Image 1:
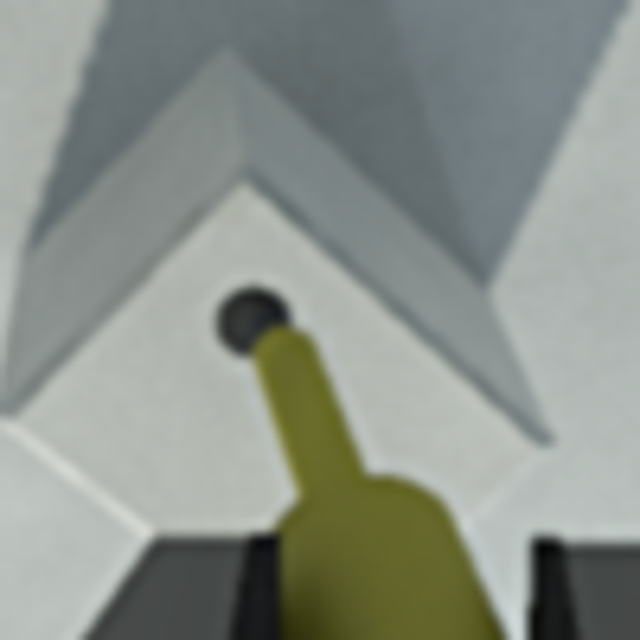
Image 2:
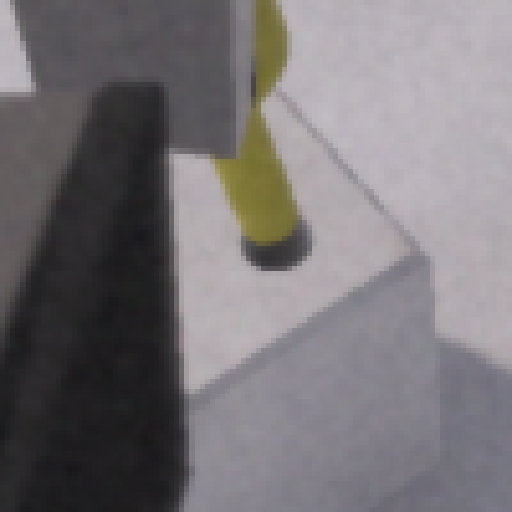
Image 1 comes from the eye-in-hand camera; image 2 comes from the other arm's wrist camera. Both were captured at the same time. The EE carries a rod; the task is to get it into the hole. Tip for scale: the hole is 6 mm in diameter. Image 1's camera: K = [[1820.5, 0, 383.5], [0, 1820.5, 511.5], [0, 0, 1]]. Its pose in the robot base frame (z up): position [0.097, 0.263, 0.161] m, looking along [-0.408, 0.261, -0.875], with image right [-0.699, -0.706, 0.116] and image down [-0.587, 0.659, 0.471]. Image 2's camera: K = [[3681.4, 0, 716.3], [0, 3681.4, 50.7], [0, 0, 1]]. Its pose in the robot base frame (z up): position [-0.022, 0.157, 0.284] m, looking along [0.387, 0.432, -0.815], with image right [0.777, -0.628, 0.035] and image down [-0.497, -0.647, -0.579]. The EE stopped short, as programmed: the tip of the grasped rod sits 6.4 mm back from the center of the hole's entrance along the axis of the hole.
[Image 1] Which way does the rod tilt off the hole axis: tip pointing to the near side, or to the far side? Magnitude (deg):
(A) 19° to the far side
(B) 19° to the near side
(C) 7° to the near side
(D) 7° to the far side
C
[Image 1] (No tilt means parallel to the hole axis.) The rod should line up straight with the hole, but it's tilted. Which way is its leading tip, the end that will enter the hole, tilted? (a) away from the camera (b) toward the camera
b
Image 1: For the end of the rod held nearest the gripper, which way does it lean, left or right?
right
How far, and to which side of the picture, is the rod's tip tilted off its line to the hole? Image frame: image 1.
5° to the left
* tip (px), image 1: (284, 354)
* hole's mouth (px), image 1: (254, 323)
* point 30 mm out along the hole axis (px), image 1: (280, 511)
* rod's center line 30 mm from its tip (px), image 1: (374, 599)
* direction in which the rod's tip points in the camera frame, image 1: [-0.22, -0.55, 0.81]
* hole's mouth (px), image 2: (276, 240)
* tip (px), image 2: (268, 217)
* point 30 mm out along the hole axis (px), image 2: (251, 20)
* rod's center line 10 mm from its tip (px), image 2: (244, 156)
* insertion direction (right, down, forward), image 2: [-0.04, 0.58, 0.81]
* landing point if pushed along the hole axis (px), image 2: (274, 260)
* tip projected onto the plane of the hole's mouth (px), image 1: (279, 320)
